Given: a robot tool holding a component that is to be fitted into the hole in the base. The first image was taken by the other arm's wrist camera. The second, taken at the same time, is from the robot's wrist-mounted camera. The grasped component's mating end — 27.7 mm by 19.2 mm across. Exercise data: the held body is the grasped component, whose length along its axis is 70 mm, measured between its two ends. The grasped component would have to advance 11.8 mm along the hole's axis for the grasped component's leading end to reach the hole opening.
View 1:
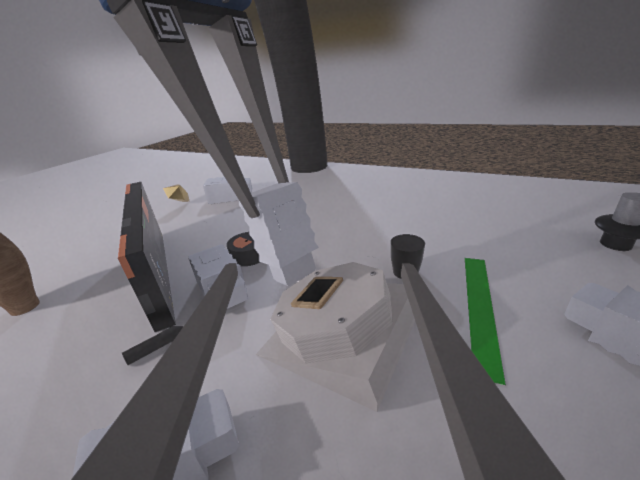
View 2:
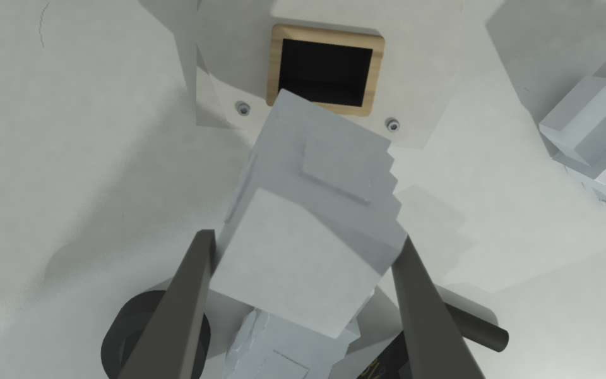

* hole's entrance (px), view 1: (316,290)
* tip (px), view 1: (295,276)
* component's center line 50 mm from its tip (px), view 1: (276,215)
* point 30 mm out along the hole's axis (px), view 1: (303,255)
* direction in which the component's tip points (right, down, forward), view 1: [0.26, 0.91, 0.31]
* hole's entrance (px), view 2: (323,74)
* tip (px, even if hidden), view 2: (316,133)
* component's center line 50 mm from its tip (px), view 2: (306,218)
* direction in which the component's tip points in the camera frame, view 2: [0.07, -0.51, 0.85]
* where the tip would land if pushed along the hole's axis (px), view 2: (315,117)
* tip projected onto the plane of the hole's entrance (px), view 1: (301,288)
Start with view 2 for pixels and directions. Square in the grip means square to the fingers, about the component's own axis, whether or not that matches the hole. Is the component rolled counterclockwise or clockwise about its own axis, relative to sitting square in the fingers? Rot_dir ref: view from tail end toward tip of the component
clockwise
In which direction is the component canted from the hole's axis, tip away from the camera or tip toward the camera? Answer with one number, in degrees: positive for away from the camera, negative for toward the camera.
3
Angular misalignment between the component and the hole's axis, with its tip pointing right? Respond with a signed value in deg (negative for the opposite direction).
4
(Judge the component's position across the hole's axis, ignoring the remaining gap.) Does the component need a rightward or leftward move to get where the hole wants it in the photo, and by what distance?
Rightward, 3.7 mm
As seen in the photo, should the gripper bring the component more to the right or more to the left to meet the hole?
It should bring it more to the right.
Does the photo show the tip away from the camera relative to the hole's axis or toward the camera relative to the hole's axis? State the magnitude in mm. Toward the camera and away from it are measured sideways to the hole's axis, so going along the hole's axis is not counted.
away, 15.5 mm
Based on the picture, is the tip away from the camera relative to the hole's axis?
yes
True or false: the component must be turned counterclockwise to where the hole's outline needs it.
True
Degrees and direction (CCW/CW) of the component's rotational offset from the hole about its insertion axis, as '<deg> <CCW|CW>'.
19 CW
